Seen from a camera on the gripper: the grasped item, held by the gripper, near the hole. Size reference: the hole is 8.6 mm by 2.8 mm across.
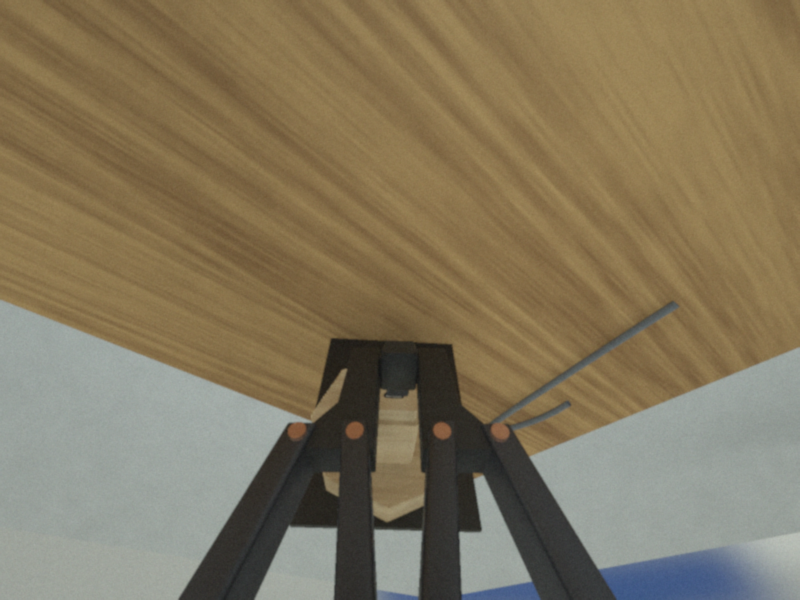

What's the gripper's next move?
Swing the grasped item's tail end 2.1° right, pivoting on its leading end. Shift the grasped item 1.3 mm left and 8.9 mm away from the camera. Then push it straight in.
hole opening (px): x=393, y=395
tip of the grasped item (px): x=397, y=393
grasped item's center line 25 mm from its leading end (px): x=399, y=349
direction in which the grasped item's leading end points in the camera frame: [-0.03, 0.77, 0.63]
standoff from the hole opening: 14.9 mm
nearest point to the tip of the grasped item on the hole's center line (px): x=396, y=373
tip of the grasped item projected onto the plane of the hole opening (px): x=394, y=415
